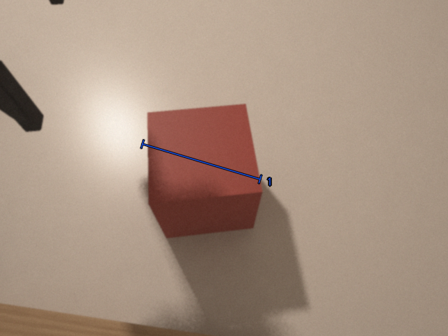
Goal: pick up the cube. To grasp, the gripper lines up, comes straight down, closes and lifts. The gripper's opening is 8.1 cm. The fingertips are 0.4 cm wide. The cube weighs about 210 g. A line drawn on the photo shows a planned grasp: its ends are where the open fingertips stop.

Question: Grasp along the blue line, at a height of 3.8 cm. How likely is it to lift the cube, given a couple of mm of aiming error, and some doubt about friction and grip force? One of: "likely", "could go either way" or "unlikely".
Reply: likely
